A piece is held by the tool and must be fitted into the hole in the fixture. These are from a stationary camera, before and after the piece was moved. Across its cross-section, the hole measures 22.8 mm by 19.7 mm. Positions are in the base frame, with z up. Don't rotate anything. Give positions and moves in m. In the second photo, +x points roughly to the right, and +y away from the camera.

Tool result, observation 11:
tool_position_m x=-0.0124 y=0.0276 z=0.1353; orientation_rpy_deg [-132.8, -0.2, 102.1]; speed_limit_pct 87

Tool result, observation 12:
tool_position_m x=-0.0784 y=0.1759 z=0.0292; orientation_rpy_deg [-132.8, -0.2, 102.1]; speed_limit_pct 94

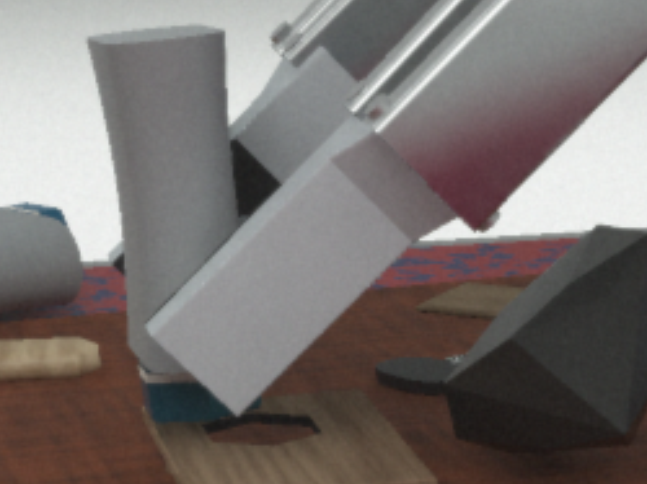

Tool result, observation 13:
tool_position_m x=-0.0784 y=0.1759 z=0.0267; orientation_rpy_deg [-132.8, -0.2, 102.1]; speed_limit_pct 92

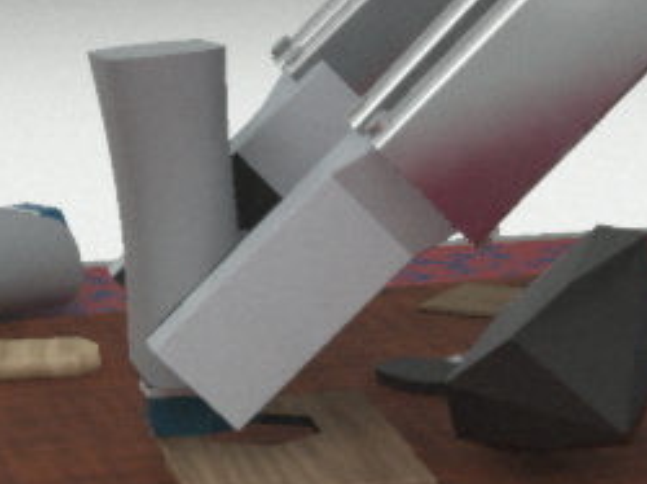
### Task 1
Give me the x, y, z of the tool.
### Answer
x=-0.0784 y=0.1759 z=0.0267
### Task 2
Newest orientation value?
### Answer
[-132.8, -0.2, 102.1]
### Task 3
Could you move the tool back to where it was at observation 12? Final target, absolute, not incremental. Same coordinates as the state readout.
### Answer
x=-0.0784 y=0.1759 z=0.0292
